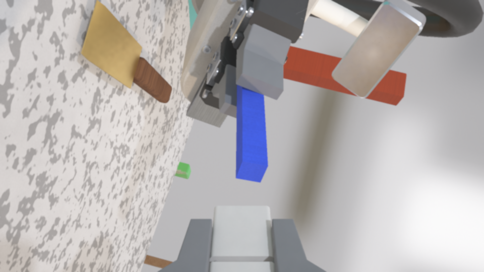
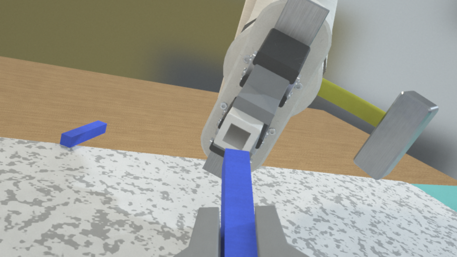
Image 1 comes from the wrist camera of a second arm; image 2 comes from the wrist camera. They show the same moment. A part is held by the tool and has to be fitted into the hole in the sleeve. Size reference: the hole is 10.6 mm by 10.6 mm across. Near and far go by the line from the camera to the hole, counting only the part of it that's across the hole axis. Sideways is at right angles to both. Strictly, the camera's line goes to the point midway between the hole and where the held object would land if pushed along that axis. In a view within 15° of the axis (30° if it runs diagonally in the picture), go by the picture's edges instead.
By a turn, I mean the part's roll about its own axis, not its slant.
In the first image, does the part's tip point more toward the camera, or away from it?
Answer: Toward
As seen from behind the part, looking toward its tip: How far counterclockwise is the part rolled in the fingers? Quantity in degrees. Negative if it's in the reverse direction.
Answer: -11
